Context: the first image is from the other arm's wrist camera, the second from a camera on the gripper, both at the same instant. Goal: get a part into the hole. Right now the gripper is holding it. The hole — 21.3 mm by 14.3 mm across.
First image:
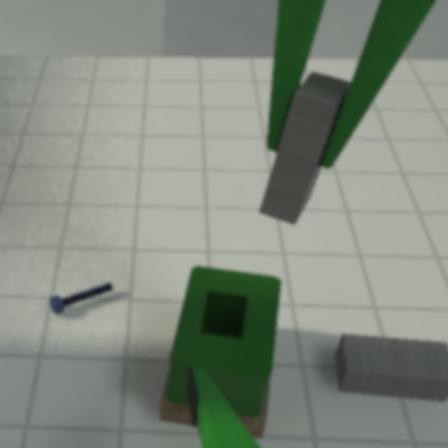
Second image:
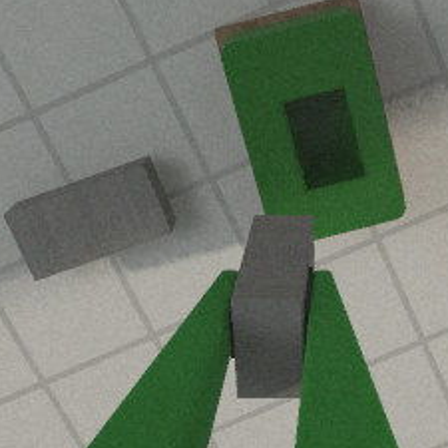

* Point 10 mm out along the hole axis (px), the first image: (227, 290)
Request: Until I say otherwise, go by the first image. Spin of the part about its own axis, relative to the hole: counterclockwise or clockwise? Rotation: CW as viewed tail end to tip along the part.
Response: Clockwise
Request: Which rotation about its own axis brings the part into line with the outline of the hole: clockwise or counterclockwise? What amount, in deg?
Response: Counterclockwise, 13°
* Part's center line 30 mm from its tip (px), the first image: (315, 112)
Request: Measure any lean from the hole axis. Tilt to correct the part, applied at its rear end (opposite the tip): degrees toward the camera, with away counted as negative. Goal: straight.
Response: 5°
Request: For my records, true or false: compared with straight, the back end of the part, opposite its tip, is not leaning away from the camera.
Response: False
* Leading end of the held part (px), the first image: (284, 205)
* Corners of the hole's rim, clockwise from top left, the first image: (207, 289), (248, 294), (241, 337), (198, 331)
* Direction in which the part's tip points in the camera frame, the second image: [0.00, -0.41, 0.91]
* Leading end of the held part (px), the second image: (285, 257)
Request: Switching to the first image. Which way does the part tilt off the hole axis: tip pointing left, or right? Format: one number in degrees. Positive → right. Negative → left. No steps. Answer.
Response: -6
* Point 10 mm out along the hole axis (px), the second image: (327, 150)
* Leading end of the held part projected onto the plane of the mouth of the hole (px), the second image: (283, 208)
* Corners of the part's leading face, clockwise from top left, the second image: (254, 214), (313, 214), (315, 299), (258, 299)
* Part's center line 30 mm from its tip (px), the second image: (272, 330)
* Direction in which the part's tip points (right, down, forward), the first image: [-0.11, 0.70, 0.70]
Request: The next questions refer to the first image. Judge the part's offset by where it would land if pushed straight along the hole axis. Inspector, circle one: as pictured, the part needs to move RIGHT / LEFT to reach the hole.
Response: Left
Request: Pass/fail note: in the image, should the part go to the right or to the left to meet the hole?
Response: To the left
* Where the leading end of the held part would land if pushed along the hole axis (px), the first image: (266, 292)
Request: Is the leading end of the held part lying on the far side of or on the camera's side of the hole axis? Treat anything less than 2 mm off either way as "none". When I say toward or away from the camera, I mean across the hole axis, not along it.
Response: Far side
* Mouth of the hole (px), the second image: (325, 140)
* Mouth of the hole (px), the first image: (224, 312)
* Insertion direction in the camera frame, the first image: [0.02, 0.67, 0.74]
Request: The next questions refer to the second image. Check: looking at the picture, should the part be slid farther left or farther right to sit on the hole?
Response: Farther right
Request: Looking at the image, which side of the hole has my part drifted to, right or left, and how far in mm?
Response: Left, 10 mm
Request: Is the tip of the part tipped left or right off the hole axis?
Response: Right
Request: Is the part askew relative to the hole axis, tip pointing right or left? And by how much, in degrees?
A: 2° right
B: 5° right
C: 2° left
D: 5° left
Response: B
